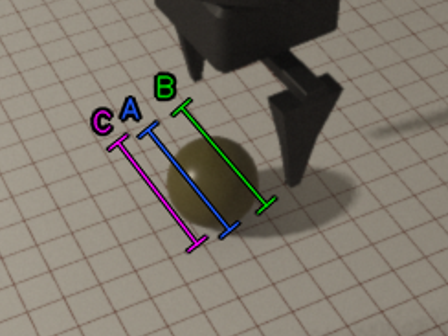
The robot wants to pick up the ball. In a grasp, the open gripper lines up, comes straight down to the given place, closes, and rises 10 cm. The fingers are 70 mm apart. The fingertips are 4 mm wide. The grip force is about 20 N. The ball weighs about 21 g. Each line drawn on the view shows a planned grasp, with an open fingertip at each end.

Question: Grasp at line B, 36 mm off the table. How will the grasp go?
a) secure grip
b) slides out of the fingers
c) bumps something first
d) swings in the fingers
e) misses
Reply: b
